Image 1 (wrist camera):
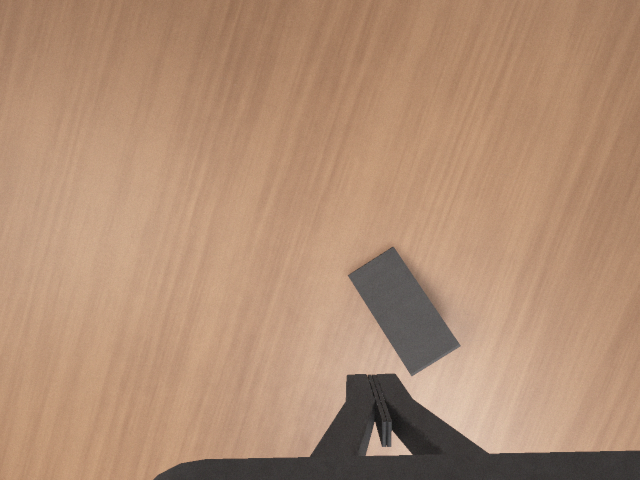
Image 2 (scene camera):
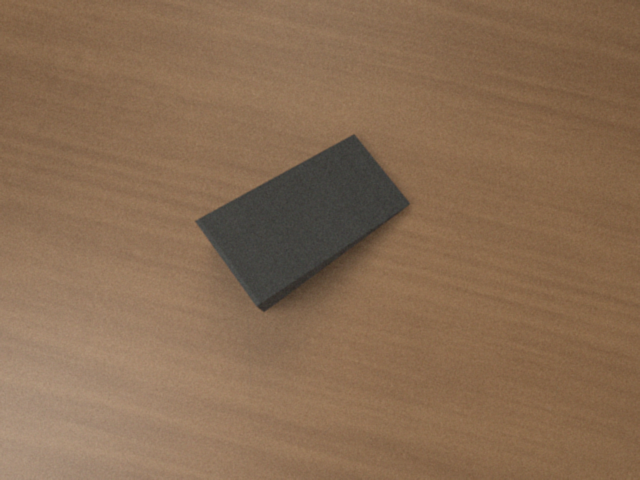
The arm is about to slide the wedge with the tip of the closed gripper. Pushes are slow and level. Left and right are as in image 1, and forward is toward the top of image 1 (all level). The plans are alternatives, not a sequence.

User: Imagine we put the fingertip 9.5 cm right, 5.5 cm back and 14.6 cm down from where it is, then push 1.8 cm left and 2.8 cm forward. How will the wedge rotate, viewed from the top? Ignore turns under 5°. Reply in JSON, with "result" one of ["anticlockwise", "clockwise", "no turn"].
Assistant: {"result": "anticlockwise"}

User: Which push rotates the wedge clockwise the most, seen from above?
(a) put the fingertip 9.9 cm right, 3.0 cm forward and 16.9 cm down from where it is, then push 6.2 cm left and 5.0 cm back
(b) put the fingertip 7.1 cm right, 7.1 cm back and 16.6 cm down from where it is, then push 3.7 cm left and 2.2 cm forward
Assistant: (b)

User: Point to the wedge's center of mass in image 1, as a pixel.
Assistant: (408, 319)

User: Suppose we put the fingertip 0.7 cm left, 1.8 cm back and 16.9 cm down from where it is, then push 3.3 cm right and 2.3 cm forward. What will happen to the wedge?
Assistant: It slides, and turns clockwise by about 25° (seen from above).
